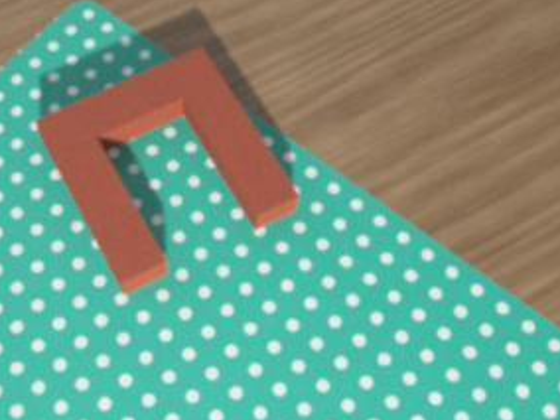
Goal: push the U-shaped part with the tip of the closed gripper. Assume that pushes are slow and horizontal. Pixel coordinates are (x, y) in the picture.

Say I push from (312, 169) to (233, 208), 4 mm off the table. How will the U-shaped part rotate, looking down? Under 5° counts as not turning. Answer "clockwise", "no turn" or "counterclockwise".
clockwise
